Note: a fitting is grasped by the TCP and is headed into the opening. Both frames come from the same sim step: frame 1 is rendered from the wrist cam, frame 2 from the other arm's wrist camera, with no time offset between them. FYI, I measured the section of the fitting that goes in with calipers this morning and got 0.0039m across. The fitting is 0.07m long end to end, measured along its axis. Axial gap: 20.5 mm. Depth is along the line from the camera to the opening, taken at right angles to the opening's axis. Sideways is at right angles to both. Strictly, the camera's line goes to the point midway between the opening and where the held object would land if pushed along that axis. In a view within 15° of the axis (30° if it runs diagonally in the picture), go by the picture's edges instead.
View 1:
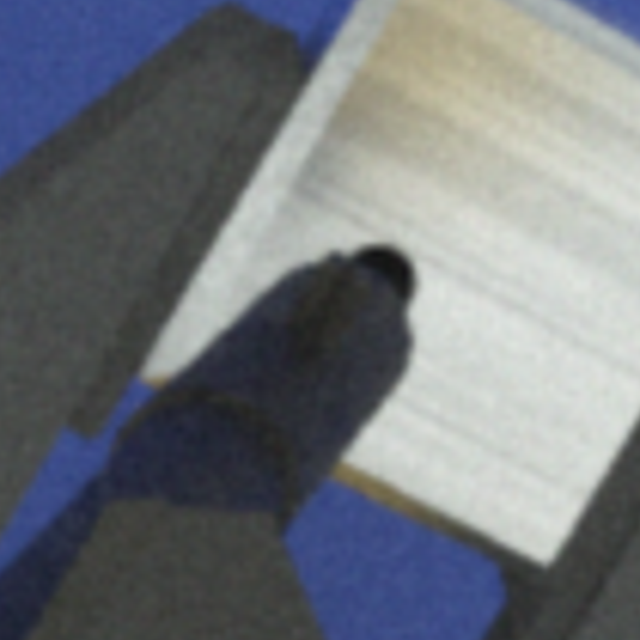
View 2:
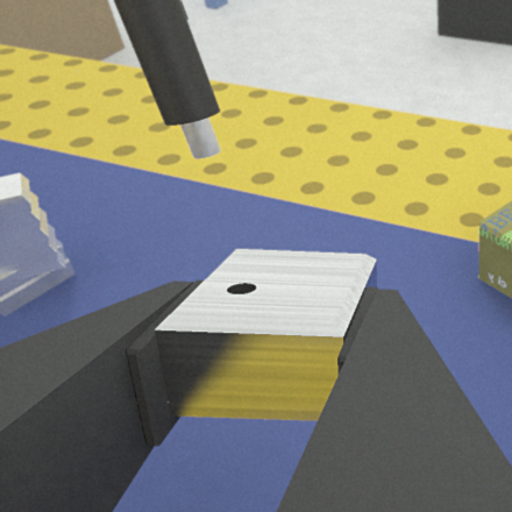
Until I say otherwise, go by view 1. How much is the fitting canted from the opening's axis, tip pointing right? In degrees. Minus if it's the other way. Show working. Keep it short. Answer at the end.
Tip at [354, 314]
30 mm back along its center line: [209, 472]
If it were straight, that would be at [387, 479]
The difference has a component of 176.2 px left
At about 25.87 px/mm, that's 176.2 / 25.87 = 6.8 mm
Its tail end leans asin(6.8 / 30) = 13° that way, so its tip points right
=> 13
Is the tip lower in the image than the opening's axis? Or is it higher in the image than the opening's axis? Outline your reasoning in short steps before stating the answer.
Tip at [354, 314], opening at [378, 282]
Gap along the axis ≈ 20.5 mm
Pushed straight in, it lands at [338, 231]
Its miss has a component of 53.2 px up in the image
Scale that way ≈ 18.05 px/mm
Offset = 53.2 / 18.05 = 2.9 mm
=> higher
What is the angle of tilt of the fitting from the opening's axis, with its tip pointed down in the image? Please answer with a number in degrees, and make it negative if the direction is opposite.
1
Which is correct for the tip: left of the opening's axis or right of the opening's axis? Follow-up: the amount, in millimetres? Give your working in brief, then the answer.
Tip at [354, 314], opening at [378, 282]
Gap along the axis ≈ 20.5 mm
Pushed straight in, it lands at [338, 231]
Its miss has a component of 36.2 px left
Scale that way ≈ 18.88 px/mm
Offset = 36.2 / 18.88 = 1.9 mm
=> left, 1.9 mm
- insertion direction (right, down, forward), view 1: [-0.26, -0.25, 0.93]
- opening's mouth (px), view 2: [241, 288]
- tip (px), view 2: [207, 154]
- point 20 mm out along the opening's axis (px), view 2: [226, 160]
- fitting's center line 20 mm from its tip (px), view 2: [149, 5]
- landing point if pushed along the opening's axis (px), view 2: [224, 284]
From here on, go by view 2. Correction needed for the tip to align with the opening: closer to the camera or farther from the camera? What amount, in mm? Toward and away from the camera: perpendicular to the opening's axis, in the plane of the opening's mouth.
closer, 2.6 mm
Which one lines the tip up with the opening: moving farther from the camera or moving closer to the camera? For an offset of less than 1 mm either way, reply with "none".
closer
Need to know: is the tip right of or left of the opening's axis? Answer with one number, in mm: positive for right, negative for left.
-2.4
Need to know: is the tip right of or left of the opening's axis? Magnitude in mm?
left, 2.4 mm
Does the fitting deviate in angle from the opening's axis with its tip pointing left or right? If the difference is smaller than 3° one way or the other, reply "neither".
right
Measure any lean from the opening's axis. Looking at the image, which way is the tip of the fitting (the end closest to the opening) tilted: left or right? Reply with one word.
right
